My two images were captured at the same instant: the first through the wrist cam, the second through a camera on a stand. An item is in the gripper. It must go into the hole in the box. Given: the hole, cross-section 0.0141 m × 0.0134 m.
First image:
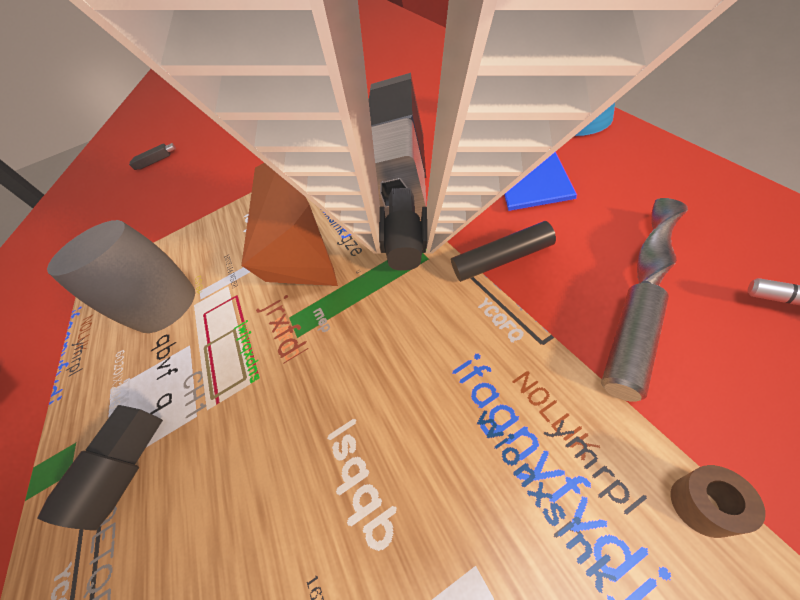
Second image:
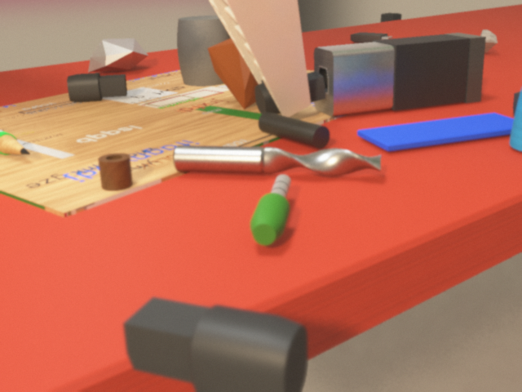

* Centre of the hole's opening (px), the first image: (394, 192)
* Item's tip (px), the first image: (401, 198)
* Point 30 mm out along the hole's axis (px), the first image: (393, 230)
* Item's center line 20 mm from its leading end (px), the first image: (402, 227)
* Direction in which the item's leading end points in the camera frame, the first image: [-0.04, -0.86, 0.52]
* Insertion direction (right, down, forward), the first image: [0.00, -0.77, 0.64]
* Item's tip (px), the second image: (320, 83)
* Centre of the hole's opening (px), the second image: (322, 79)
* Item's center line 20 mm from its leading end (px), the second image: (289, 92)
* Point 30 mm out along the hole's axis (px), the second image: (276, 84)
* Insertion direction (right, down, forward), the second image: [0.94, -0.15, 0.32]
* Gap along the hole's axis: 3 mm
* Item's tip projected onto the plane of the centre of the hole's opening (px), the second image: (325, 83)
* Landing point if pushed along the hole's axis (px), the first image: (401, 194)
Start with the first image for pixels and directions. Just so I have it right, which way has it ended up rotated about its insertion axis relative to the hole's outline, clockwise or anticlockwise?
Clockwise
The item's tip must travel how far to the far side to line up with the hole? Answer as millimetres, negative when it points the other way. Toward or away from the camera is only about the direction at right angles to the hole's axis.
-1
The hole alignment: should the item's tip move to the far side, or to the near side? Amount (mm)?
Near side, 1 mm
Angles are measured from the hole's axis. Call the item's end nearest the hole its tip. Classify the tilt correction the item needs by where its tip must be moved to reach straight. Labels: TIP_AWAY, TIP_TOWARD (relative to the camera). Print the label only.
TIP_AWAY
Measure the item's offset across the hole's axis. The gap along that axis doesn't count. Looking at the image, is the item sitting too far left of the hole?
No
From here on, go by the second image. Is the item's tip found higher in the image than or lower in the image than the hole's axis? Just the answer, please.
Lower
